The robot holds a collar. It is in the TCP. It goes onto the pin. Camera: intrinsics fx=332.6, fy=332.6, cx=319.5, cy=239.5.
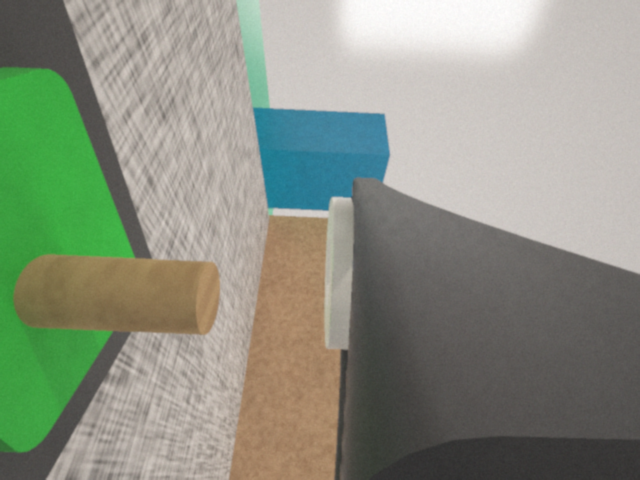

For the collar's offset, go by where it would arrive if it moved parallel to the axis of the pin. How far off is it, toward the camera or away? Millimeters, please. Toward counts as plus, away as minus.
-20 mm

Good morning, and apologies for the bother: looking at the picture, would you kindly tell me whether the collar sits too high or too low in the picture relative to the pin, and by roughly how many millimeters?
Too high, by 11 mm
